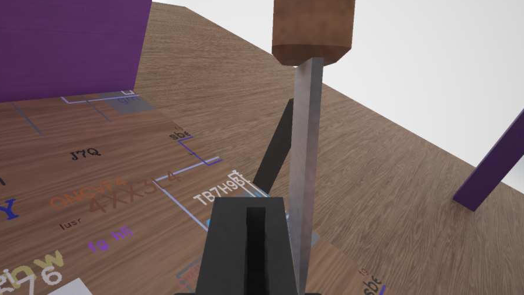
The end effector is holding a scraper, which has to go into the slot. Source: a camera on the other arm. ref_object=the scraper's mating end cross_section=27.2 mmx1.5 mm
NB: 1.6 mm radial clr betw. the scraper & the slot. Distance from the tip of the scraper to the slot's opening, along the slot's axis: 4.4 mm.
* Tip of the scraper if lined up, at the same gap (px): [256, 230]
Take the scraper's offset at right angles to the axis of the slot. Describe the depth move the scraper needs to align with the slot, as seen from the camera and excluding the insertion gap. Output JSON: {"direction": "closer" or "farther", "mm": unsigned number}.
{"direction": "farther", "mm": 6.3}
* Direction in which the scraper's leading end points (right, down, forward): [-0.04, 0.99, 0.16]
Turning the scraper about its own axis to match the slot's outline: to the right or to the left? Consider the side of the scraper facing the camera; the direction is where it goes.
Right
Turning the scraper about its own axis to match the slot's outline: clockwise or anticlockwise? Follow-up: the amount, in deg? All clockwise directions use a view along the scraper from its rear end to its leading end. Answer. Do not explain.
3° anticlockwise
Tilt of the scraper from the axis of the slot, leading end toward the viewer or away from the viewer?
Toward
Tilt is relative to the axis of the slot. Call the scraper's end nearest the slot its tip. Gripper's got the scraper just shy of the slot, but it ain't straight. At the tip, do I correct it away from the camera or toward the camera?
Away
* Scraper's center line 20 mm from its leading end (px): [301, 146]
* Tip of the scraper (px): [294, 254]
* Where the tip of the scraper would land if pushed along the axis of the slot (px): [293, 273]
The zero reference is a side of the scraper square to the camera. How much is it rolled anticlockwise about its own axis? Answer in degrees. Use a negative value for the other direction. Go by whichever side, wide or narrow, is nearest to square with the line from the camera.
6
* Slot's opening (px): [256, 248]
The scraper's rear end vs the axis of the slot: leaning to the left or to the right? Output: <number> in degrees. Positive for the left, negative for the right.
-1
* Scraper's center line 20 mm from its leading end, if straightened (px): [300, 154]
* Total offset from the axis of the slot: 9.8 mm
